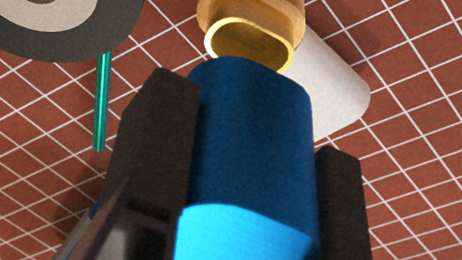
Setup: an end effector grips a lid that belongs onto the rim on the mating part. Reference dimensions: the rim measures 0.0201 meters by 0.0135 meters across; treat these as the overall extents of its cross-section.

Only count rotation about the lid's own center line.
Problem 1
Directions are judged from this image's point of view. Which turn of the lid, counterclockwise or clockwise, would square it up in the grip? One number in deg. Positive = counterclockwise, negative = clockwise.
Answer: 0
